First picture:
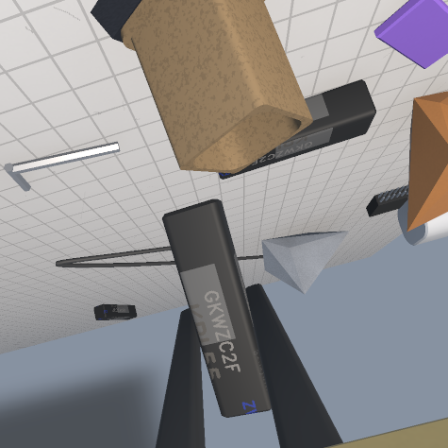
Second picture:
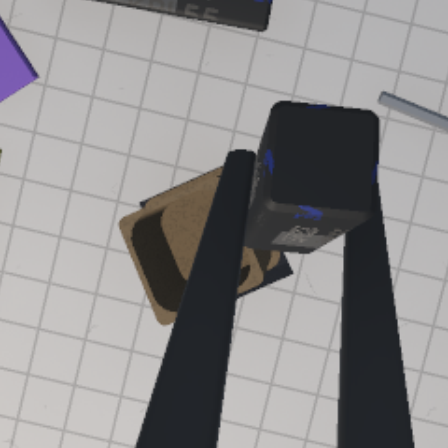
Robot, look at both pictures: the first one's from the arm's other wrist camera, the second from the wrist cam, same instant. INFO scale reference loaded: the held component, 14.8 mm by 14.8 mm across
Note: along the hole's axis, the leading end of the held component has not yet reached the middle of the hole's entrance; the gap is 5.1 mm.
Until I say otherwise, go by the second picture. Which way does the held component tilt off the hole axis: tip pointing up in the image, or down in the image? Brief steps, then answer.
Tip at (280, 214)
50 mm back along its center line: (315, 168)
If it were straight, that would be at (266, 246)
The difference has a component of 77.1 px up in the image
At about 7.35 px/mm, that's 77.1 / 7.35 = 10.5 mm
Its rear end leans asin(10.5 / 50) = 12° that way, so its tip points down in the image
=> down
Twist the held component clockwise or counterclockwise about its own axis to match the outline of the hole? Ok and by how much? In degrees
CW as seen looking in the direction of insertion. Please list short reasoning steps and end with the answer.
Across its tip, its midline runs from (249, 211) to (312, 217)
Matched to the hole, that would run from (251, 227) to (309, 201)
So it's rolled about 29° clockwise
=> counterclockwise, 29°
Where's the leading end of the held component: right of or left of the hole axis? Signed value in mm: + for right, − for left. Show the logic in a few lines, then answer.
Tip at (280, 214), hole at (190, 250)
Gap along the axis ≈ 5.1 mm
Pushed straight in, it lands at (281, 212)
Its miss has a component of 91.1 px right
Scale that way ≈ 4.76 px/mm
Offset = 91.1 / 4.76 = 19.1 mm
=> 19.1
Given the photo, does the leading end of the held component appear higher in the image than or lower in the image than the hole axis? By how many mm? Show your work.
Tip at (280, 214), hole at (190, 250)
Gap along the axis ≈ 5.1 mm
Pushed straight in, it lands at (281, 212)
Its miss has a component of 38.9 px up in the image
Scale that way ≈ 4.85 px/mm
Offset = 38.9 / 4.85 = 8.0 mm
=> higher, 8.0 mm
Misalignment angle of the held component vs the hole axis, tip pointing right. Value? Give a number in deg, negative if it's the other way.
-8
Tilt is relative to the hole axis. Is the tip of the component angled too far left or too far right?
Too far left
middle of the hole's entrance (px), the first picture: (246, 145)
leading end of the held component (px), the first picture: (191, 206)
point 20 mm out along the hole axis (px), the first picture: (278, 225)
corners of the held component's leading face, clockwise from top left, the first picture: (163, 214), (212, 198), (217, 198), (174, 212)
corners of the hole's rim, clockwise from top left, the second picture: (123, 223), (217, 181), (258, 278), (163, 320)
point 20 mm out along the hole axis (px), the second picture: (173, 265)
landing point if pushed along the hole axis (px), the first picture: (185, 188)
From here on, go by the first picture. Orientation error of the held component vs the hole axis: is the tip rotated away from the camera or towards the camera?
towards
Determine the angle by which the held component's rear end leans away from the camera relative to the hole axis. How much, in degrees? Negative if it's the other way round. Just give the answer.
13
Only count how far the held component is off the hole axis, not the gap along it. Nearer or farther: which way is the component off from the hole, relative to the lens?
Farther
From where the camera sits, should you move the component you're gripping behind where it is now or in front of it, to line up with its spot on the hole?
In front
